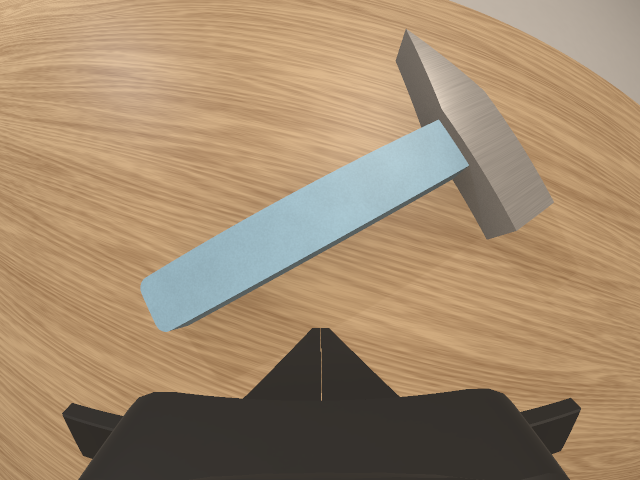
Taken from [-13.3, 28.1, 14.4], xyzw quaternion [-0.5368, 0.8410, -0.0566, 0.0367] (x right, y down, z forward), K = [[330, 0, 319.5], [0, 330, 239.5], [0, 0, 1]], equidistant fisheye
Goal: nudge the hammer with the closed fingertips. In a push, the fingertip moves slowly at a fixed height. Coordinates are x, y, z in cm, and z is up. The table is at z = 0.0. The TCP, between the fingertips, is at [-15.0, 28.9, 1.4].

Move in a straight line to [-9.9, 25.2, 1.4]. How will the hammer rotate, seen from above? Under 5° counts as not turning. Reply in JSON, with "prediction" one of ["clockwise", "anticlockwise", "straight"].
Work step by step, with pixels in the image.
The push goes from [320, 332] to [349, 180].
In the image, it goes mostly up.
The center of mass is at [462, 149].
The push's line passes left of the center of mass.
Pushing up, left of the center of mass, turns it clockwise.
Answer: {"prediction": "clockwise"}

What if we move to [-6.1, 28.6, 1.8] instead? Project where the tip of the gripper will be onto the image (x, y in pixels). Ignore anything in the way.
[239, 134]

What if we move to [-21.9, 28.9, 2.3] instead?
[391, 476]

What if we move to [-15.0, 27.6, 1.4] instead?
[350, 318]
